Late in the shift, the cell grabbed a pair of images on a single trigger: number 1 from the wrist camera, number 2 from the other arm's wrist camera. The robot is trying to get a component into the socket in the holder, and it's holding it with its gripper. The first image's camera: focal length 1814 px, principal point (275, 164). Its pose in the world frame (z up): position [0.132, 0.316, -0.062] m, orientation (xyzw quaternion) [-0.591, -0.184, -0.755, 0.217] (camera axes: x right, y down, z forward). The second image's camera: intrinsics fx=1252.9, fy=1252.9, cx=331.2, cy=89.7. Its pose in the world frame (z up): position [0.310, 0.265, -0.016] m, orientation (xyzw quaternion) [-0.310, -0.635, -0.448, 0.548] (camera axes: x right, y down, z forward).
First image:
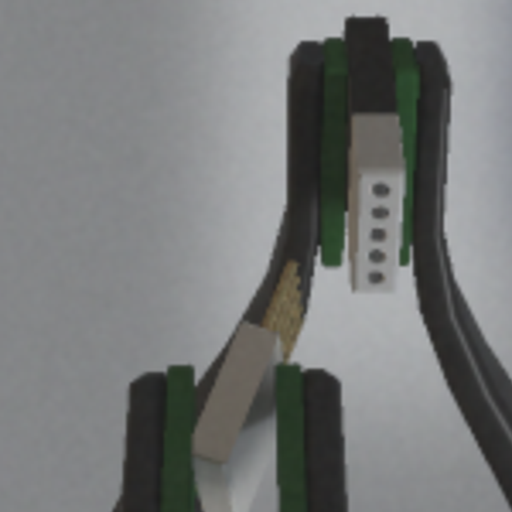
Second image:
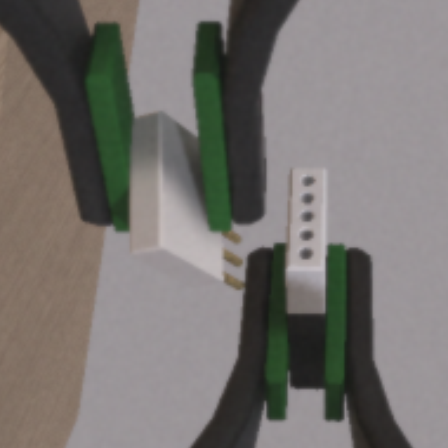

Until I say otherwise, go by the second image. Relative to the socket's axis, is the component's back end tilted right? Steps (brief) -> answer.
Leading end at (237, 239)
20 mm back along its center line: (146, 181)
If it were straight, that would be at (226, 112)
The difference has a component of 82.2 px left
At about 10.67 px/mm, that's 82.2 / 10.67 = 7.7 mm
Its back end leans asin(7.7 / 20) = 23° that way, so its leading end points right
Answer: no
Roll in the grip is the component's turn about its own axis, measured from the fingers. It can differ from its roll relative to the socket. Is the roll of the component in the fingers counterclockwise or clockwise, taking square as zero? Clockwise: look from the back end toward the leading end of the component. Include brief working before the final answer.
Across its leading end, its midline runs from (235, 190) to (239, 290)
Square in the fingers, that would run from (238, 190) to (236, 290)
So it's rolled about 4° counterclockwise
Answer: counterclockwise
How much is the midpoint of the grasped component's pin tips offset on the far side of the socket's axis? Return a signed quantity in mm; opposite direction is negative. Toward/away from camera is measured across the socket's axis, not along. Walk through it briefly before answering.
The second image: leading end at (237, 239), socket at (306, 215)
The first image: leading end at (296, 292), socket at (377, 235)
Let g be the gap along the axis, d the offset away from the second image's camera, and s the offset to the right in the second image
s ≈ -7.6 mm
In the second image it looks -2.4 mm out along the axis: 0.62 g + 0.79 d + 0.03 s = -2.4
In the first image it looks 4.5 mm out along the axis: 0.64 g - 0.76 d + 0.02 s = 4.5
Solving: g = 2.1 mm, d = -4.4 mm
Answer: -4.4
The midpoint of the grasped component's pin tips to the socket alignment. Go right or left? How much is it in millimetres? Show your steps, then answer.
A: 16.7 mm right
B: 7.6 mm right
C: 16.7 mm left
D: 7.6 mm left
Leading end at (237, 239), socket at (306, 215)
Gap along the axis ≈ 2.0 mm
Pushed straight in, it lands at (238, 251)
Its miss has a component of 69.6 px left
Scale that way ≈ 9.17 px/mm
Offset = 69.6 / 9.17 = 7.6 mm
Answer: B
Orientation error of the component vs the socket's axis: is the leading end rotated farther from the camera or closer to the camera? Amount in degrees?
farther, 19°
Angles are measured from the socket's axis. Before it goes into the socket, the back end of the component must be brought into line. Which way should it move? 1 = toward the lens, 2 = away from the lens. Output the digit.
2
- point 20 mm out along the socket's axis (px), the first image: (392, 395)
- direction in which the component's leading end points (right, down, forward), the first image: [0.35, -0.80, 0.49]
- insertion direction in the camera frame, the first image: [-0.01, -0.61, 0.79]
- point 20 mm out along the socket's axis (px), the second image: (304, 90)
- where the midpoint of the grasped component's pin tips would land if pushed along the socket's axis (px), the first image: (296, 277)
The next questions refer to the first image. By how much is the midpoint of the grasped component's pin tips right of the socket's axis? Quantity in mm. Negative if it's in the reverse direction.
-7.5
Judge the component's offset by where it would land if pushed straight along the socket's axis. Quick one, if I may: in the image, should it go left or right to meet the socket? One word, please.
right
